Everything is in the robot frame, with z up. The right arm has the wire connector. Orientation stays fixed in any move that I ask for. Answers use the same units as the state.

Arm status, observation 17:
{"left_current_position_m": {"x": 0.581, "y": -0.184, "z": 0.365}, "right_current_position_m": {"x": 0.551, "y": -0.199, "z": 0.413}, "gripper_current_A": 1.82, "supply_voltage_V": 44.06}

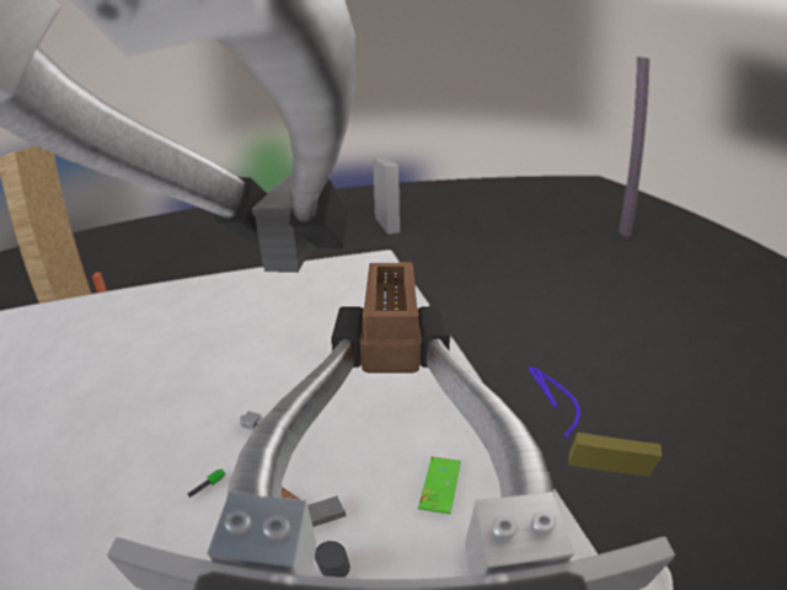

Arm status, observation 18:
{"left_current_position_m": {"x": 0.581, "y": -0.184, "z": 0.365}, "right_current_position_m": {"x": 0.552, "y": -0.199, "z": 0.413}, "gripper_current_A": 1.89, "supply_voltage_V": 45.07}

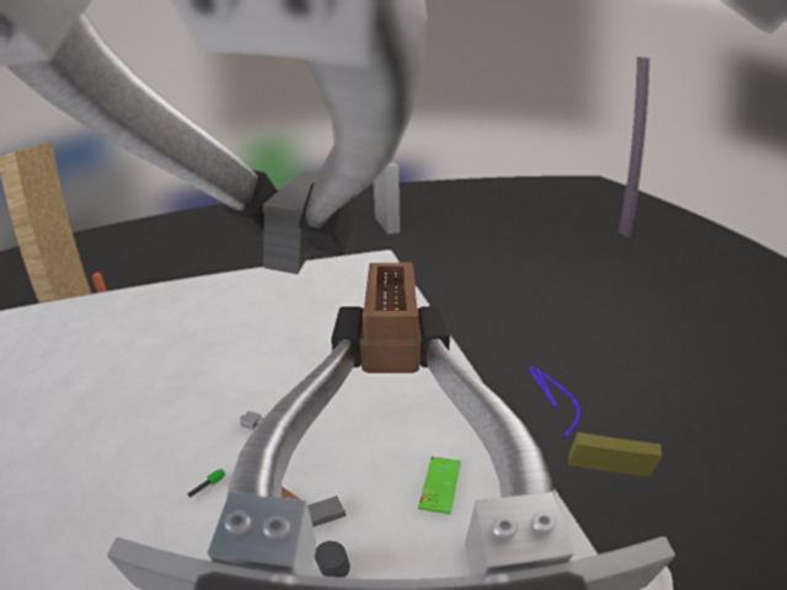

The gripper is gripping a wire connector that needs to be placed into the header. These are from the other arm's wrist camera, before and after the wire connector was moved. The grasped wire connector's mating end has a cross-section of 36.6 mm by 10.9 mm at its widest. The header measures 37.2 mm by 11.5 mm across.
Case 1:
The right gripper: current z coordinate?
0.413 m
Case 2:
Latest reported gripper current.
1.89 A
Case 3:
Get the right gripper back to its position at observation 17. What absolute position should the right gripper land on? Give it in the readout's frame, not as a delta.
{"x": 0.551, "y": -0.199, "z": 0.413}
